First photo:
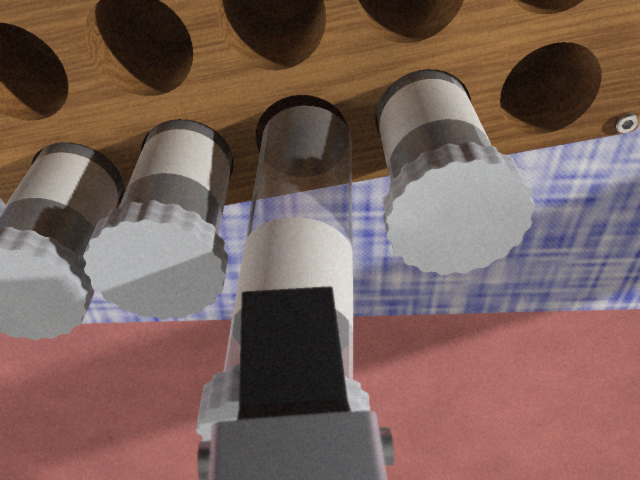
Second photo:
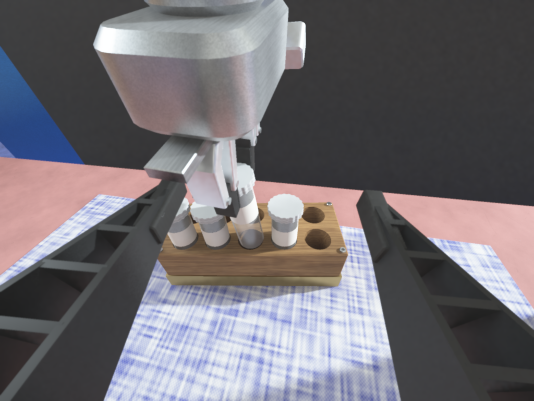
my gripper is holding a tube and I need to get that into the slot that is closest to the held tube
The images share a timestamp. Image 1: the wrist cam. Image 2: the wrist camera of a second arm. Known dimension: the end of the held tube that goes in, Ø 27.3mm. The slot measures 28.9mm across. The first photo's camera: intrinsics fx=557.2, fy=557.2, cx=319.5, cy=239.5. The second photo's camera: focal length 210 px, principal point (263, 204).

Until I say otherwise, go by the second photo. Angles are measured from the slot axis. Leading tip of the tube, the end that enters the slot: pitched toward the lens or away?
Away
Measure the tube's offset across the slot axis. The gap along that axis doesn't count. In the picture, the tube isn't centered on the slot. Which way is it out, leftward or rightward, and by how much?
Rightward, 1.3 mm
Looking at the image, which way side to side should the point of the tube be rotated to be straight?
Left
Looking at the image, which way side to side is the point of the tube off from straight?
Right
